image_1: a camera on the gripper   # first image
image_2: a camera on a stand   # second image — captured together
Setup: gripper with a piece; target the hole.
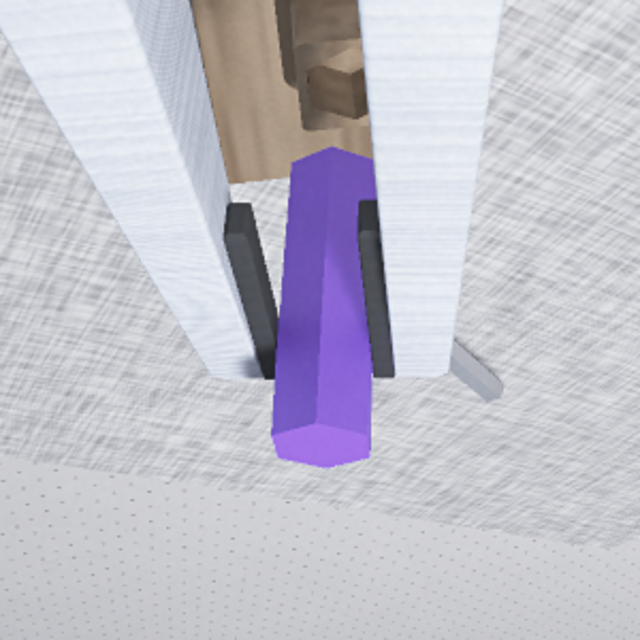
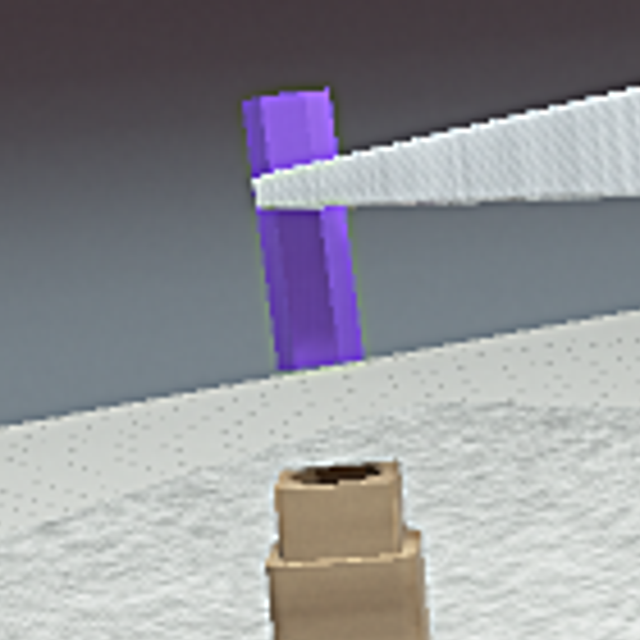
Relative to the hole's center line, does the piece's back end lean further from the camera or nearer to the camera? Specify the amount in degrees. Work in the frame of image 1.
further, 3°
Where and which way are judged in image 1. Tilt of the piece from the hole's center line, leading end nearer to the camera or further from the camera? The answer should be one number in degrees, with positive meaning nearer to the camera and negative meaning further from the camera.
+3
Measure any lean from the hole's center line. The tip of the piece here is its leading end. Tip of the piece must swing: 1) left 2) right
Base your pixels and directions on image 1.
1
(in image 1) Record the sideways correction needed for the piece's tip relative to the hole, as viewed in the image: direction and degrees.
Left, 7°
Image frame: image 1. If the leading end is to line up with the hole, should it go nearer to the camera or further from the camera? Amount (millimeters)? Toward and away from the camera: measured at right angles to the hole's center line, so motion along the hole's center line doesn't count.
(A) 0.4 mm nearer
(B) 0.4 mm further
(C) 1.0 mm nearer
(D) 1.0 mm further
C
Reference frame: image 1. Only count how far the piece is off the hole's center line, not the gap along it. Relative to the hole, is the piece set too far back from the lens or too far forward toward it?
Too far back from the lens, 1.0 mm.
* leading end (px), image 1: (335, 176)
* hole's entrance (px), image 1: (354, 84)
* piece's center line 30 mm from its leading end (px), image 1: (323, 397)
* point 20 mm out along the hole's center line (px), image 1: (368, 204)
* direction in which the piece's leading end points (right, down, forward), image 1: [0.00, -0.95, 0.31]
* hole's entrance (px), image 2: (337, 474)
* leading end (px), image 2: (321, 365)
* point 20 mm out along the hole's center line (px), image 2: (323, 325)
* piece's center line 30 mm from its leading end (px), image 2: (291, 139)
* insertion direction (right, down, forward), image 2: [0.09, 0.98, 0.16]
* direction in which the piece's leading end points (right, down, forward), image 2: [0.13, 0.99, 0.03]
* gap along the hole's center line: 14.2 mm
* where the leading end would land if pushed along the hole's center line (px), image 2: (331, 470)
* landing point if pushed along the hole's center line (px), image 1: (327, 93)
